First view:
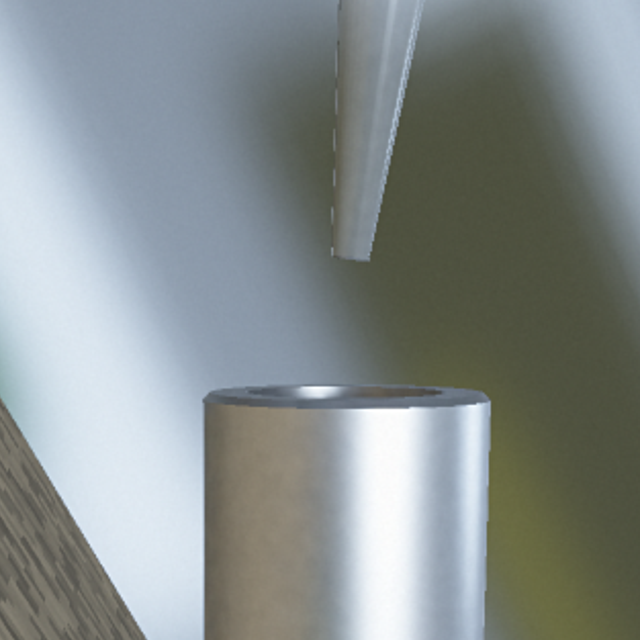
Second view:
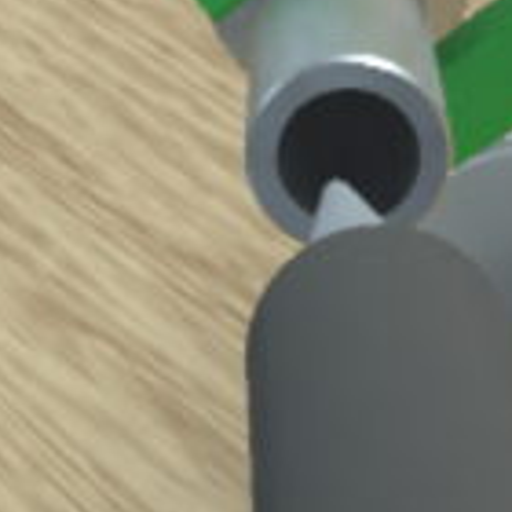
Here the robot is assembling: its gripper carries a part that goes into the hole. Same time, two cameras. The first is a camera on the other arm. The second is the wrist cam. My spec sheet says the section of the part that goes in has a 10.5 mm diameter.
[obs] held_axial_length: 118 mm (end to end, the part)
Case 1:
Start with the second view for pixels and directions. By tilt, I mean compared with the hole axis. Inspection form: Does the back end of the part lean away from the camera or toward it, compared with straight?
The back end leans 9° toward the camera.

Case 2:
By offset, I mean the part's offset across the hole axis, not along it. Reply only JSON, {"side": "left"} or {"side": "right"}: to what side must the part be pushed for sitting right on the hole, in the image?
{"side": "right"}

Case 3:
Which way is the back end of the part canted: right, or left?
It's canted right.
